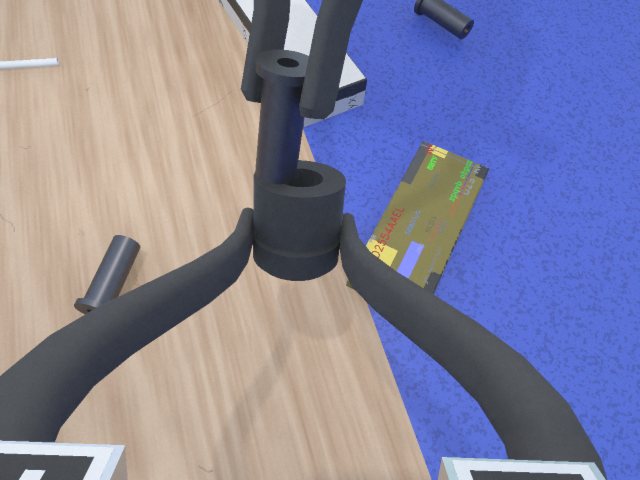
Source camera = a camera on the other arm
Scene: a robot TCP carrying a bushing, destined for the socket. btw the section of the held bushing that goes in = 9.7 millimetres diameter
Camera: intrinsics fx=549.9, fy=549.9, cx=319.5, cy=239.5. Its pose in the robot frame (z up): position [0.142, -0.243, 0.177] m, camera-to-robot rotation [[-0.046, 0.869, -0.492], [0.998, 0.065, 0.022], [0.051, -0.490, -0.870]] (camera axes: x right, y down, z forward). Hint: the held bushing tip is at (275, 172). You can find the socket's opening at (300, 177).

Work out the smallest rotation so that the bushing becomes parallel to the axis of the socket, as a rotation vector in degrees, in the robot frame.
[4, -10, 2]
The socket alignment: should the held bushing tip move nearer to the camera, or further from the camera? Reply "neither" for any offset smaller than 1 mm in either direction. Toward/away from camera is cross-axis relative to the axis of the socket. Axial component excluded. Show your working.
Tip at (275, 172), socket at (300, 177)
Gap along the axis ≈ 2.5 mm
Pushed straight in, it lands at (275, 182)
Its miss has a component of 6.0 px nearer to the camera
Scale that way ≈ 1.68 px/mm
Offset = 6.0 / 1.68 = 3.6 mm
Final answer: Further
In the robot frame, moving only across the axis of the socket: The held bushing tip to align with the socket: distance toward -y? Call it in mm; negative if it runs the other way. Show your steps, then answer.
Move to the right ≈ 5.8 mm, along [-0.04, 1.00, -0.02]
Move further from the camera ≈ 3.5 mm, along [-0.86, -0.05, -0.51]
y: 5.8 × 1.0 + 3.5 × -0.05 = 5.6 mm
Final answer: -5.6
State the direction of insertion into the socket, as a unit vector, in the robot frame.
[0.51, 0.00, -0.86]
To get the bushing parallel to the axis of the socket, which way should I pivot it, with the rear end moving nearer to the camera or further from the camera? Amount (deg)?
11 degrees further
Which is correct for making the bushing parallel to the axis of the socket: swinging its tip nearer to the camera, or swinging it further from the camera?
Nearer
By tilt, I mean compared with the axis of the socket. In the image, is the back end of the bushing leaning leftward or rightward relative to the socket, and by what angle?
Rightward, 4°
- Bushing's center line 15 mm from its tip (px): (282, 115)
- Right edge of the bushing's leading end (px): (296, 174)
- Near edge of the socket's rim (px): (300, 187)
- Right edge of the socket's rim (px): (323, 178)
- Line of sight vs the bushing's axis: 56 degrees
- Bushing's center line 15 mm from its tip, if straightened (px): (277, 109)
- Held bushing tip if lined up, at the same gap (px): (300, 167)
